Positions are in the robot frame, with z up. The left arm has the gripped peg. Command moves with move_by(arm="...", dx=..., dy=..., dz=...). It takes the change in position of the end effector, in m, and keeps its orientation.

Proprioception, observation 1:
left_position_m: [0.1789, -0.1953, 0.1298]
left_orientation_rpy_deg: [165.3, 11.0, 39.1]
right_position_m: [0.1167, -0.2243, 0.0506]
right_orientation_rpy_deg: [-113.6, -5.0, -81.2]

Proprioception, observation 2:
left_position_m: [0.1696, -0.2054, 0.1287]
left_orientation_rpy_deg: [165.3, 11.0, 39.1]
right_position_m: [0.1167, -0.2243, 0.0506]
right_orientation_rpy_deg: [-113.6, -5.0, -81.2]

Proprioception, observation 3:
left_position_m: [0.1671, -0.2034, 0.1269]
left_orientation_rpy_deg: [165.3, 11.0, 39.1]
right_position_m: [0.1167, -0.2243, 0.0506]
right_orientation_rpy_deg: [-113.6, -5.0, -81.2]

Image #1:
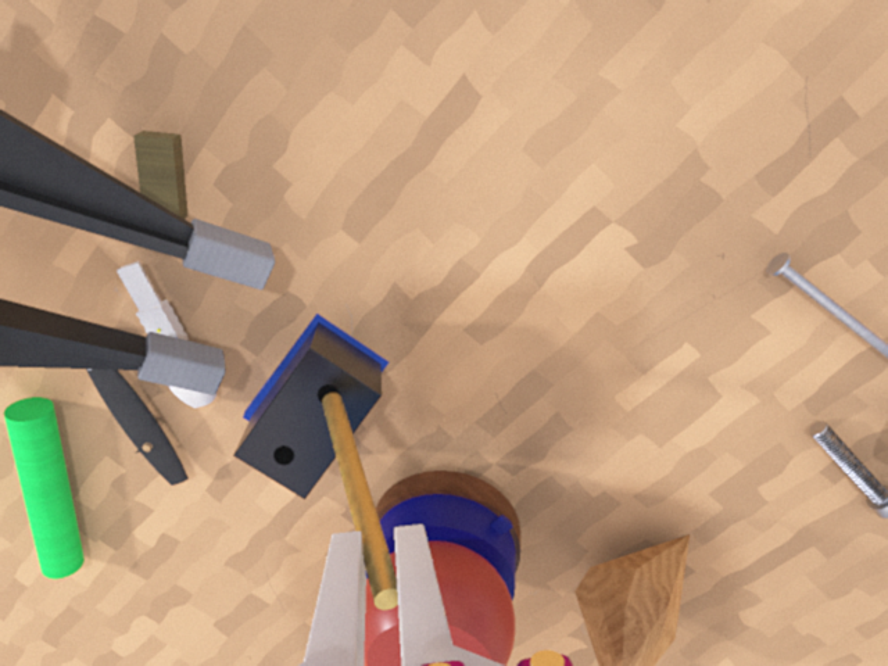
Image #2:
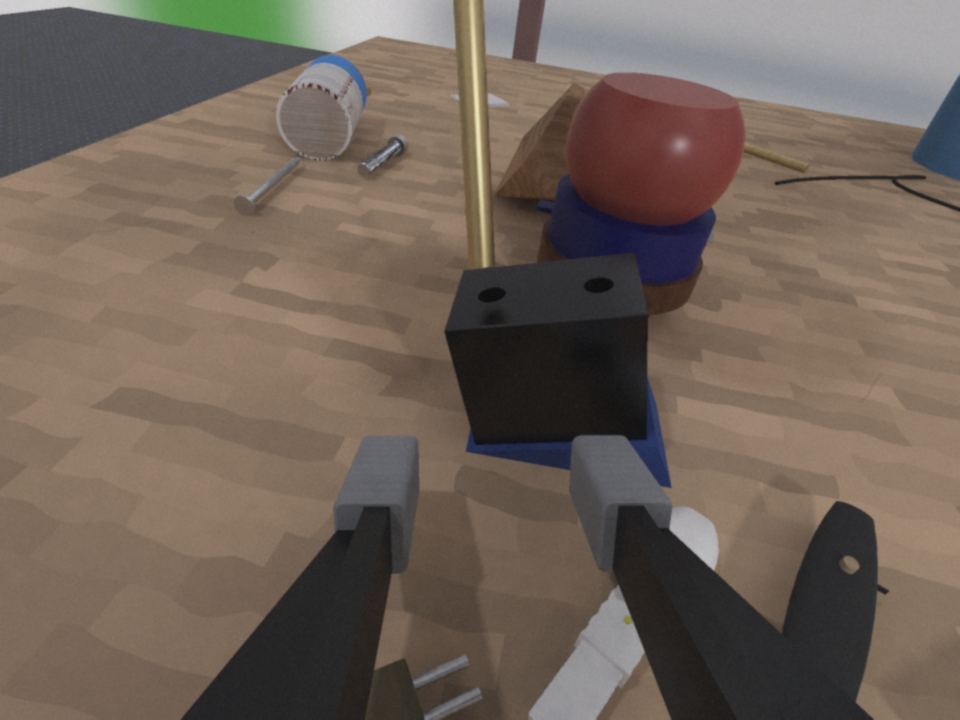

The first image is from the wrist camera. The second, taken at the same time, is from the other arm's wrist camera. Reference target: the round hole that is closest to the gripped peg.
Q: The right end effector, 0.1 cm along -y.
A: move_by(arm="right", dx=0.0000, dy=-0.0010, dz=0.0000)
